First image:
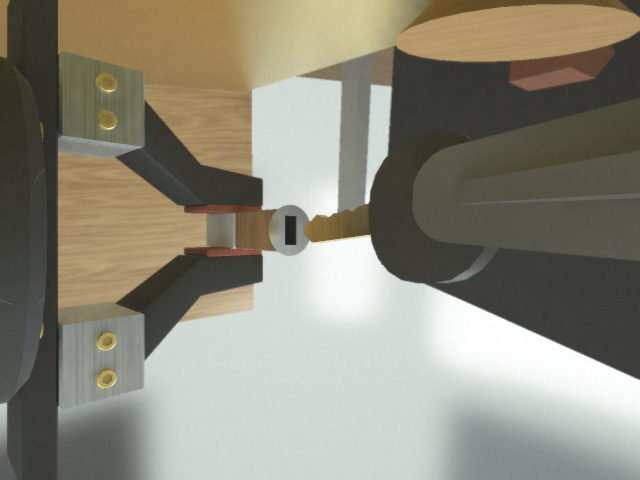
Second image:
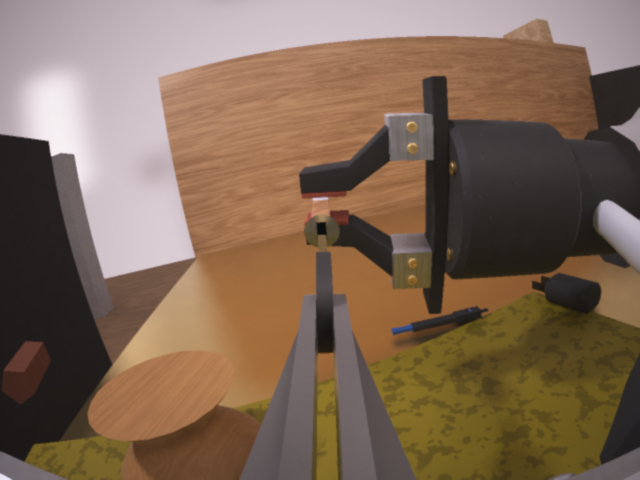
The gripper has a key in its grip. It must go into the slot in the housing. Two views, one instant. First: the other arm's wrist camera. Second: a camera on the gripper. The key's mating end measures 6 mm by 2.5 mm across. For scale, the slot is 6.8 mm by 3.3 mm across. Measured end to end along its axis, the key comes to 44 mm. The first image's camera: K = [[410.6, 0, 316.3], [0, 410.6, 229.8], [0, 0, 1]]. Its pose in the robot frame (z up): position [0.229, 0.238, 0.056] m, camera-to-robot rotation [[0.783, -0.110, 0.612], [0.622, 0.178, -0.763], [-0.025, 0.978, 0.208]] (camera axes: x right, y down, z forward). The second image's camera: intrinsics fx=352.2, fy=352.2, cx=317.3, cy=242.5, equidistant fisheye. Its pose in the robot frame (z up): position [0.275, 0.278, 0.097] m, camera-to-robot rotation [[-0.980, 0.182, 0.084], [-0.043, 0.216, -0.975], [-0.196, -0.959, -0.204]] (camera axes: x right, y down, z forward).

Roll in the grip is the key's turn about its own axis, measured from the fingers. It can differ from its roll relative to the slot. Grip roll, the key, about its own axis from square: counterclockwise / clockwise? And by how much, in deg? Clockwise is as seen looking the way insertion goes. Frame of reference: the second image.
0°
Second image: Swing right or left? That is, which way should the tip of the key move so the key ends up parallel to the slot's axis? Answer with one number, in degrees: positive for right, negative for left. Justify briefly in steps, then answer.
Tip at (322, 239)
30 mm back along its center line: (324, 296)
If it were straight, that would be at (322, 285)
The difference has a component of 1.4 px right
At about 4.09 px/mm, that's 1.4 / 4.09 = 0.3 mm
Its tail end leans asin(0.3 / 30) = 1° that way, so its tip points left
=> 1
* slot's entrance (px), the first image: (290, 230)
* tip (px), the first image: (307, 230)
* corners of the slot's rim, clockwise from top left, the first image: (284, 215), (296, 215), (296, 244), (284, 245)
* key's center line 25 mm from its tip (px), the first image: (393, 215)
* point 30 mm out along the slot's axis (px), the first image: (386, 230)
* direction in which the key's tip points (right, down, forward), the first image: [-0.61, 0.11, 0.79]
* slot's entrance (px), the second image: (321, 231)
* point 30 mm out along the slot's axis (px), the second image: (322, 272)
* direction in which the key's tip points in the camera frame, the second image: [-0.01, -0.48, 0.88]
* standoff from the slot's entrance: 6.9 mm
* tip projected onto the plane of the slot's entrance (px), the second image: (322, 231)
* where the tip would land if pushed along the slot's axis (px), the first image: (290, 230)
